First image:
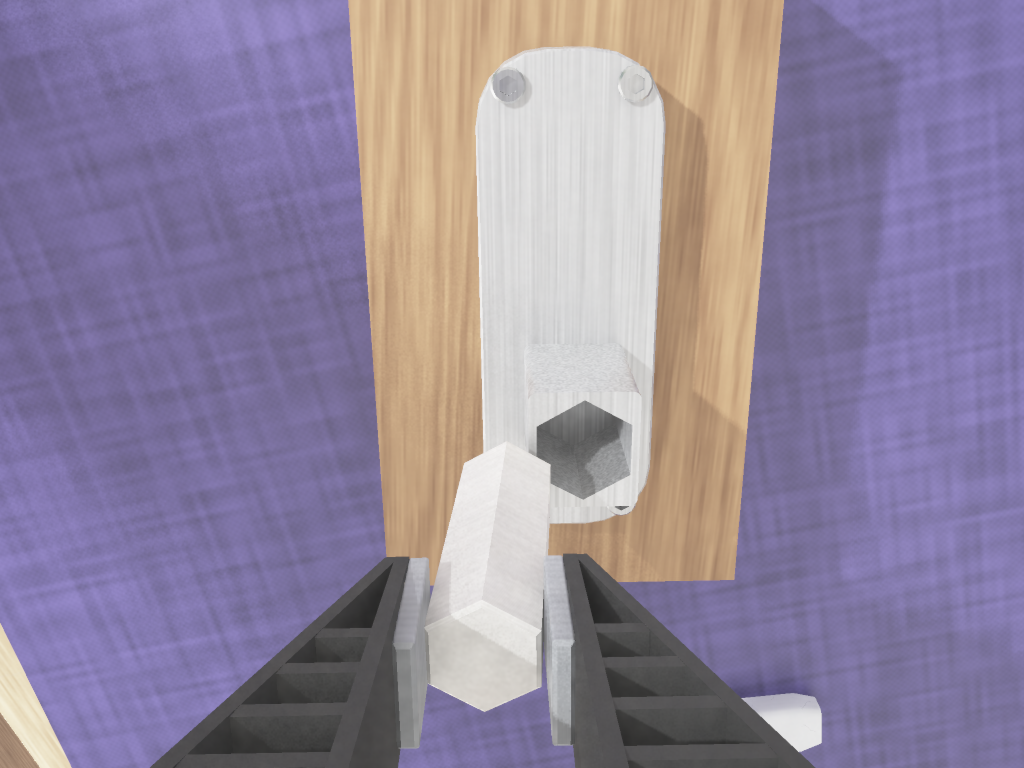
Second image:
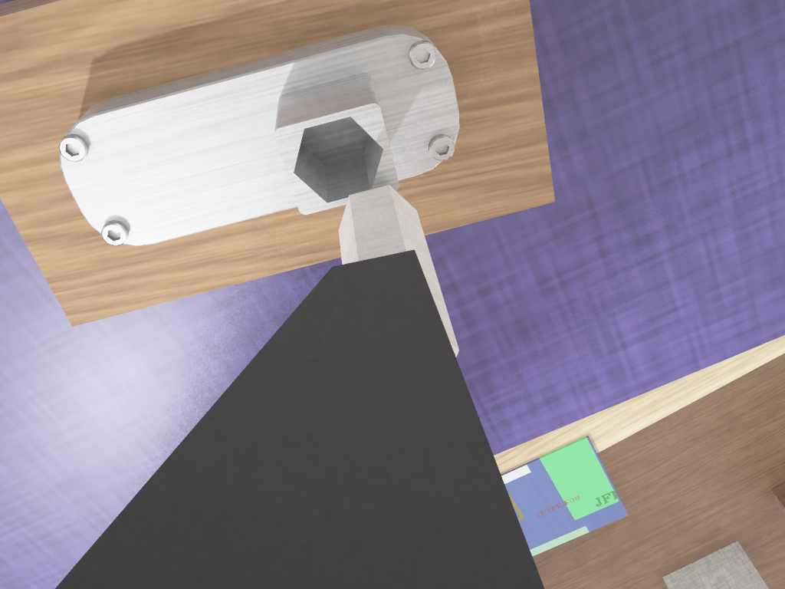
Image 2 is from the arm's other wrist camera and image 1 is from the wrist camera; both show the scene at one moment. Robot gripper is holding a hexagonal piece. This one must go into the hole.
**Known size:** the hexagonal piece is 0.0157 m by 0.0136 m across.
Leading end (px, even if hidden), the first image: (507, 484)
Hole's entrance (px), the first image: (584, 451)
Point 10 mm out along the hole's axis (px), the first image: (589, 479)
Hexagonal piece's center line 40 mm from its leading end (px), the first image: (486, 635)
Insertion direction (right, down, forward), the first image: [-0.01, -0.36, 0.93]
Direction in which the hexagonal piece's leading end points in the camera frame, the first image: [0.06, -0.36, 0.93]
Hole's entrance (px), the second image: (338, 161)
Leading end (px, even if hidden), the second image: (377, 219)
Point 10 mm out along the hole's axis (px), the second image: (340, 180)
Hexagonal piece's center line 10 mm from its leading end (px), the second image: (382, 244)
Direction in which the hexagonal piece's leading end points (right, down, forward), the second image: [-0.11, -0.56, 0.82]
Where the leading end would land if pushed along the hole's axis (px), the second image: (376, 213)
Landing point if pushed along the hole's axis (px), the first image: (507, 476)
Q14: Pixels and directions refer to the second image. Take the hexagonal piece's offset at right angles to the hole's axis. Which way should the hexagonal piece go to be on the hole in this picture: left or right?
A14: left
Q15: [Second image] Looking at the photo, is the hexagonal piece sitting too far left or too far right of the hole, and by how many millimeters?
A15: Too far right, 6 mm
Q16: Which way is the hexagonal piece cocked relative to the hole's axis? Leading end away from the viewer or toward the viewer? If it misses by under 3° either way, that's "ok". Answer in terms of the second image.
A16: Toward
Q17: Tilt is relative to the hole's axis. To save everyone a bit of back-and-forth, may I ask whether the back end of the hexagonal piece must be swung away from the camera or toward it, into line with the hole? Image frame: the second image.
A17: Toward
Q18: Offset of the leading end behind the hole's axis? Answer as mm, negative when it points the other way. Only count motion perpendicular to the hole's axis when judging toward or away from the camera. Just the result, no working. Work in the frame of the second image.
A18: 12
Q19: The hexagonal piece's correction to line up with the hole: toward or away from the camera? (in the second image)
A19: Toward
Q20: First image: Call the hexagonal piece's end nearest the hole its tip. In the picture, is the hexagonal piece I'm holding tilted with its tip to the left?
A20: No
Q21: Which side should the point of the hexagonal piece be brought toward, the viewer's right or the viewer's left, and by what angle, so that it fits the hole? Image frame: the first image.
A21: The viewer's left, 4°
